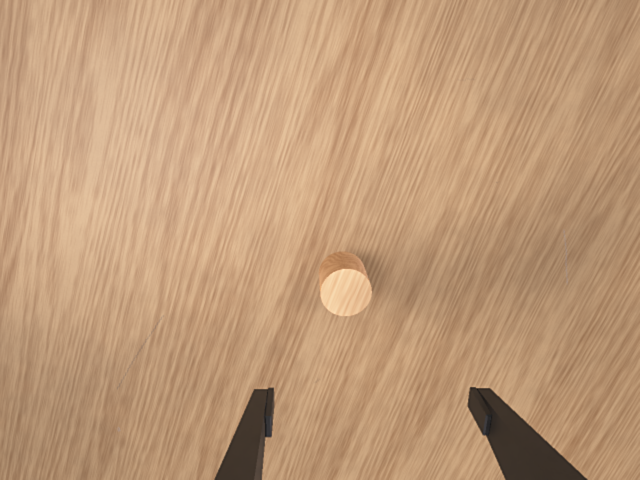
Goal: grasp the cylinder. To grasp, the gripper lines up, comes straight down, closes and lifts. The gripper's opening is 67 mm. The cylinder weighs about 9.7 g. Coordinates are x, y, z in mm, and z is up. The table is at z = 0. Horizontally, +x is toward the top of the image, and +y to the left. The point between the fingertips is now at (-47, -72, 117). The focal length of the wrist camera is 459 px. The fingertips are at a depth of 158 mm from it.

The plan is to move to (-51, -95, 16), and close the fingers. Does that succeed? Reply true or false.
false
